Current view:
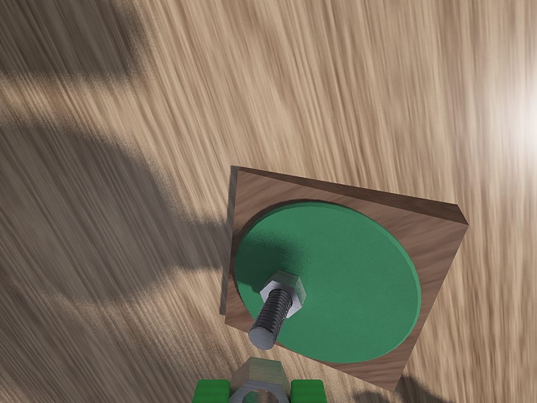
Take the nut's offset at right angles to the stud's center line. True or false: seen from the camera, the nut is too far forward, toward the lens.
False

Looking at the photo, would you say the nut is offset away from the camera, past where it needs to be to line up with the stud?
Yes

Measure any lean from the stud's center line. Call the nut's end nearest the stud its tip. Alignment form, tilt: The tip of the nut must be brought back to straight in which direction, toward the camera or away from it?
The tip must be brought back 13° toward the camera.

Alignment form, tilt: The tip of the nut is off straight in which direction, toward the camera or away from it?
The tip is off straight by 13° away from the camera.

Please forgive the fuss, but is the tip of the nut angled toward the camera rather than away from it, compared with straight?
No

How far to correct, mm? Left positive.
4.3 mm

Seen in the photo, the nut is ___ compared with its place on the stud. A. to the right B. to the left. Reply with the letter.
A

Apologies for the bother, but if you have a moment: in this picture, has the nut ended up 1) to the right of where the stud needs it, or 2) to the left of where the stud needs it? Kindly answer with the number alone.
1

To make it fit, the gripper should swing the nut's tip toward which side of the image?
Right

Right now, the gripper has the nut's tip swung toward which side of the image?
Left
